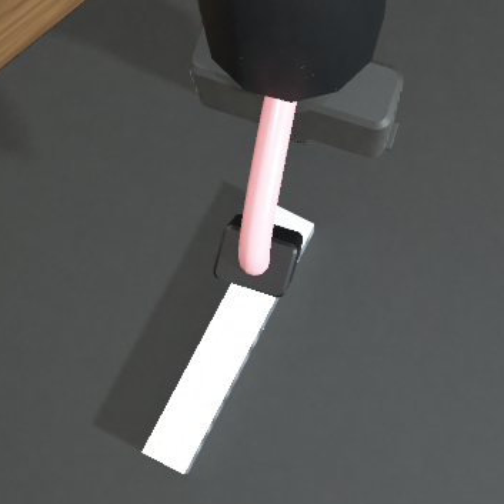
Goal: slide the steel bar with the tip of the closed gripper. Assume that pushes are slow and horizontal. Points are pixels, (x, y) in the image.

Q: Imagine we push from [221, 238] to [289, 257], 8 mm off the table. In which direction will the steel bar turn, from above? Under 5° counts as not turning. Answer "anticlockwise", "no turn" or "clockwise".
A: clockwise

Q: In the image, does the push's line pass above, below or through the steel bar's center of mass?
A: Above it

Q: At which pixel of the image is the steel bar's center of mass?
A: [231, 337]

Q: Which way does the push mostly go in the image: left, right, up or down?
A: right
